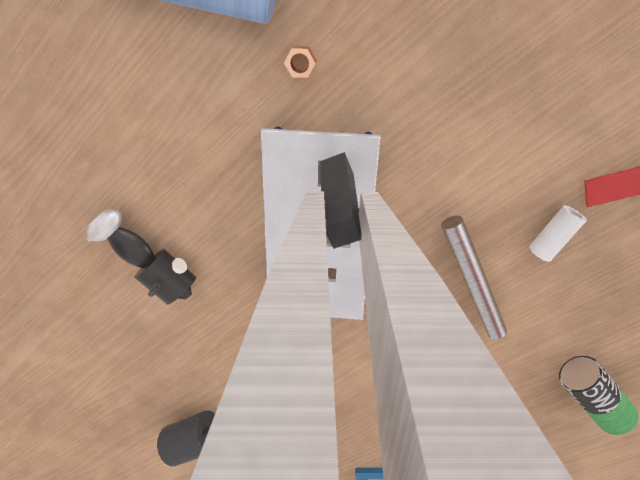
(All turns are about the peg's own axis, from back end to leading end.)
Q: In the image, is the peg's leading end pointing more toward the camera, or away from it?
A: Away
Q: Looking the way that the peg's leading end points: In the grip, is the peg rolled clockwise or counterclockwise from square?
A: Counterclockwise
